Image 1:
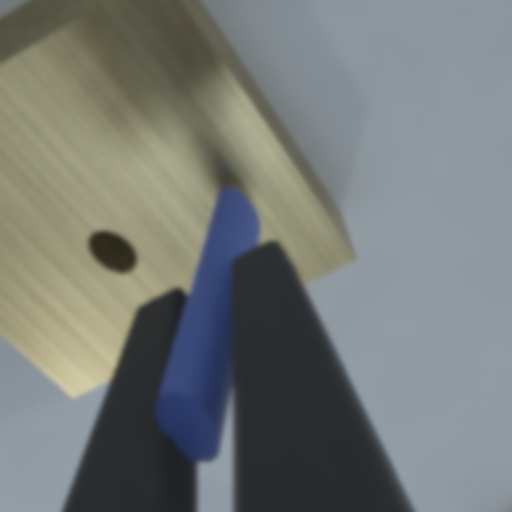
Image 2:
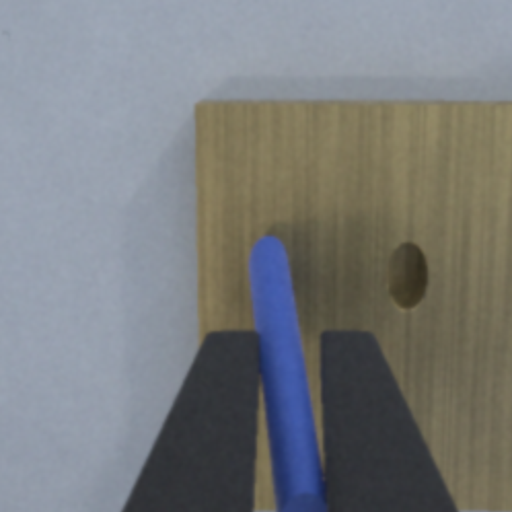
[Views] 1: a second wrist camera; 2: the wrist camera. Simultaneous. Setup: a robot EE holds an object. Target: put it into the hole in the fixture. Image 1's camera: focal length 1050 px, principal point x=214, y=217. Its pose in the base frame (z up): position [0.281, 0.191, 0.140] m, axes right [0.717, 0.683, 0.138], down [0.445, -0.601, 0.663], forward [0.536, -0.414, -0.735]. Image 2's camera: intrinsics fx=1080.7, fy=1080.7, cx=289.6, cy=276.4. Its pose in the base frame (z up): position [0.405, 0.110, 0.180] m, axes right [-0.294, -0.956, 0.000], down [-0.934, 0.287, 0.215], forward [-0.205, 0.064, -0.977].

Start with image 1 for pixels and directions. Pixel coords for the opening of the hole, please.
x=112, y=252

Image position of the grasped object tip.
x=238, y=215

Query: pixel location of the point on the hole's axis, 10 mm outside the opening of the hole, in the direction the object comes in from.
x=117, y=296

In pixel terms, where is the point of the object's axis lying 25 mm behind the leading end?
x=220, y=294

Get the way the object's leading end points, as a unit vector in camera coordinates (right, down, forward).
[0.12, -0.44, 0.89]

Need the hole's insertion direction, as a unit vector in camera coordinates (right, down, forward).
[-0.14, -0.66, 0.74]

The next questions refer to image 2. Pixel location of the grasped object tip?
x=268, y=265

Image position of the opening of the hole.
x=408, y=277

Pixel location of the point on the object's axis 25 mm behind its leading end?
x=282, y=364

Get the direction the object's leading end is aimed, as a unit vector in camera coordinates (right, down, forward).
[-0.09, -0.55, 0.83]

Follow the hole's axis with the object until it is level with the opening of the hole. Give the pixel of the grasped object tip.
x=268, y=261

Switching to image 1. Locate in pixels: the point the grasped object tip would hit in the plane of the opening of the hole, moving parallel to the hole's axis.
x=235, y=202

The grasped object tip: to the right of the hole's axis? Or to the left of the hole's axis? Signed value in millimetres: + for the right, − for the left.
21.2

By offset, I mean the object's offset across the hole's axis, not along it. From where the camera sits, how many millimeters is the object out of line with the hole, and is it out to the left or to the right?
21.2 mm, to the right

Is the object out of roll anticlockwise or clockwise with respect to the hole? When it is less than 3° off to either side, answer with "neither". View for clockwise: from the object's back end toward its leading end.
neither

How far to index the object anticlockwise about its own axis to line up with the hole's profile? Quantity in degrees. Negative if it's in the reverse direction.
-0.2

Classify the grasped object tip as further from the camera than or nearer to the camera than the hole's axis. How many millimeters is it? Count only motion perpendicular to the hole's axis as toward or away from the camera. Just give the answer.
nearer, 6.6 mm

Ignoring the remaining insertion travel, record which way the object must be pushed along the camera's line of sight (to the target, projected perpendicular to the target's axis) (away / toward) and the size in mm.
Away, 6.6 mm

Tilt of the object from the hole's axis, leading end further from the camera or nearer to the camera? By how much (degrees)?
further, 17.2°

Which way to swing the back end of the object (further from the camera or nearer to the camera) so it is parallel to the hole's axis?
further

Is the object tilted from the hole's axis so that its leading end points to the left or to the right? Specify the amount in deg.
right, 13.2°

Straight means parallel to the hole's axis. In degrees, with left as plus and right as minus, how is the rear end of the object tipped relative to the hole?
+13.2°

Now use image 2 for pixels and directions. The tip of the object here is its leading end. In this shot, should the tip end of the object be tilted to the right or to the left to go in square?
It should be tilted to the right.

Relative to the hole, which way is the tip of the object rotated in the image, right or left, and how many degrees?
Left, 5.3 degrees

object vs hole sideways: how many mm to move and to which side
22.1 mm, right

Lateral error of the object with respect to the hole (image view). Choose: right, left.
Left
